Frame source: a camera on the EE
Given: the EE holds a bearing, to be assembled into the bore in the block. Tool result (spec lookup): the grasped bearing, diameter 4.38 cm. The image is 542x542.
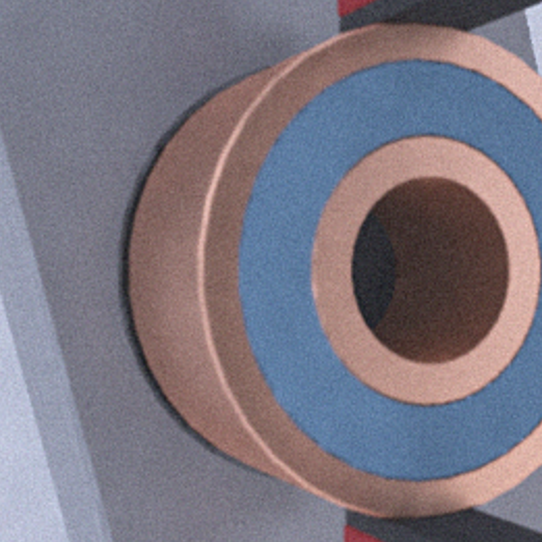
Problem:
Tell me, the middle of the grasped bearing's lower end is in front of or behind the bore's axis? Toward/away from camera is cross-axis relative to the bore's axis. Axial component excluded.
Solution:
in front
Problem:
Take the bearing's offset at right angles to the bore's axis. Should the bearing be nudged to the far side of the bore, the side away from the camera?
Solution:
Yes
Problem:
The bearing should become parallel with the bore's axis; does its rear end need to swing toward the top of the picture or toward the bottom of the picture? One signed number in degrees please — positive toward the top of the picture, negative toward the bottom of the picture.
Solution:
0.4
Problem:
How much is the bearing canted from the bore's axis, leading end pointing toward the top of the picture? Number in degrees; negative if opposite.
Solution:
0.4
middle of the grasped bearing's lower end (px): (329, 271)
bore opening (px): (321, 271)
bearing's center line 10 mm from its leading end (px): (376, 270)
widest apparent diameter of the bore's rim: 405 px
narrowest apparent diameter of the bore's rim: 359 px
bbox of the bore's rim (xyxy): [126, 69, 485, 474]
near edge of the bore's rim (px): (124, 276)
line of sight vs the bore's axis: 27.0°
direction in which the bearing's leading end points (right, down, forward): [-0.43, 0.00, 0.90]
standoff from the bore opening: 3 mm
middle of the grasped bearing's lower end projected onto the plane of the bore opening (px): (314, 271)
